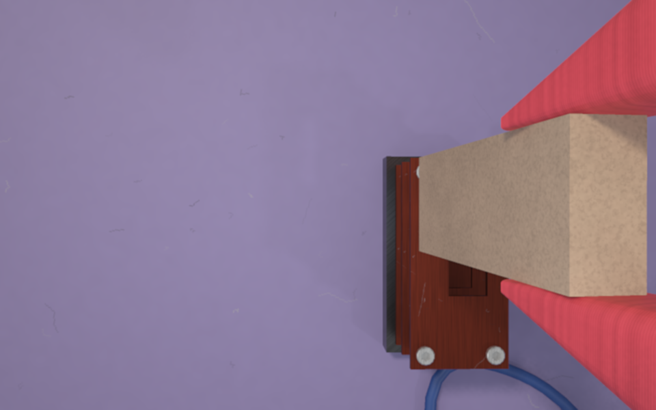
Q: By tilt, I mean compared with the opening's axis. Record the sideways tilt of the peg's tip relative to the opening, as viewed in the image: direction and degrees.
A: Left, 5°
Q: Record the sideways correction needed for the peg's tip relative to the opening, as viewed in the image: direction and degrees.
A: Right, 5°
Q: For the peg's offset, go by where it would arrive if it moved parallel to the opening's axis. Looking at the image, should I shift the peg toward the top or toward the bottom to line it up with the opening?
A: Shift it toward the bottom of the image.
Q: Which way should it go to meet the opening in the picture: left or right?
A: Right
